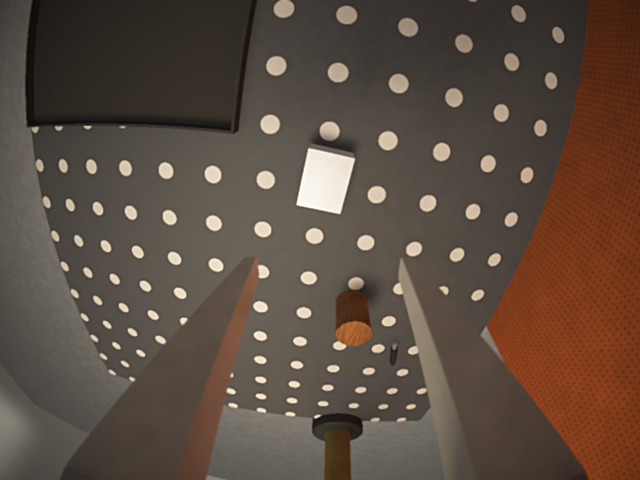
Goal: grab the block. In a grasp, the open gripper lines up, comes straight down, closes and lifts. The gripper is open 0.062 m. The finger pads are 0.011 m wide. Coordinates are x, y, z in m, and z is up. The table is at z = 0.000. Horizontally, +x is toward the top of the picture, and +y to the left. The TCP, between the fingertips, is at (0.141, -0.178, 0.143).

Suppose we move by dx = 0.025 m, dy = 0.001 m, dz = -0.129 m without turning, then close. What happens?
It slips out as the fingers close.
